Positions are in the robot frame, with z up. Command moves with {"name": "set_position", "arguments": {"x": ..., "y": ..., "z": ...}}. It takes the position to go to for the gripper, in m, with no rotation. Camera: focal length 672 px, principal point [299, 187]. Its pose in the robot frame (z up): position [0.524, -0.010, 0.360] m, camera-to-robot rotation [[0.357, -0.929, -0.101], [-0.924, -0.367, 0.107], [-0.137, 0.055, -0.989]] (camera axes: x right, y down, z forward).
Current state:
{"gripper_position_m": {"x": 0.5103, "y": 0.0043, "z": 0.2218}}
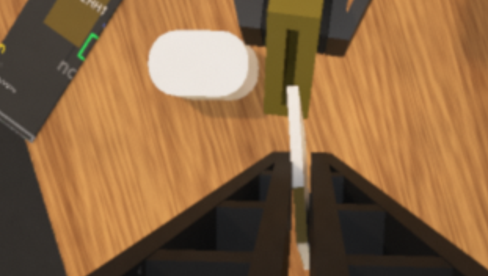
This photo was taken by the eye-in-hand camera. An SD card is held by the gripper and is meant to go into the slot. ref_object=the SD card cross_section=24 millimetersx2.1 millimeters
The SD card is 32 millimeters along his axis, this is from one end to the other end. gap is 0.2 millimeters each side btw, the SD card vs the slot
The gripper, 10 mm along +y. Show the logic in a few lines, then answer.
Now at {"x": 0.5103, "y": 0.0043, "z": 0.2218}
Move by {"x": 0.0000, "y": 0.0100, "z": 0.0000}
x: 0.5103 + 0.0000 = 0.5103
y: 0.0043 + 0.0100 = 0.0143
z: 0.2218 + 0.0000 = 0.2218
Final answer: {"name": "set_position", "arguments": {"x": 0.5103, "y": 0.0143, "z": 0.2218}}
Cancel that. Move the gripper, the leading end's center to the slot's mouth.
{"name": "set_position", "arguments": {"x": 0.5180, "y": 0.0096, "z": 0.2182}}
